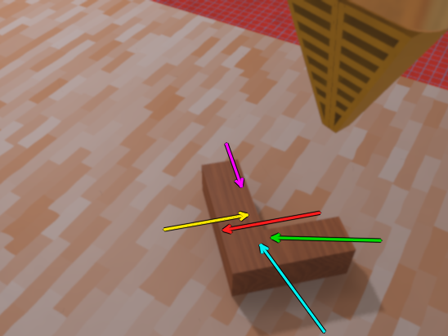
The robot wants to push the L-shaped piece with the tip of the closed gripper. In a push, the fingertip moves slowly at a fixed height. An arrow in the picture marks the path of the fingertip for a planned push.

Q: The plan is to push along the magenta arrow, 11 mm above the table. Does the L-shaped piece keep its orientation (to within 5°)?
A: Yes.
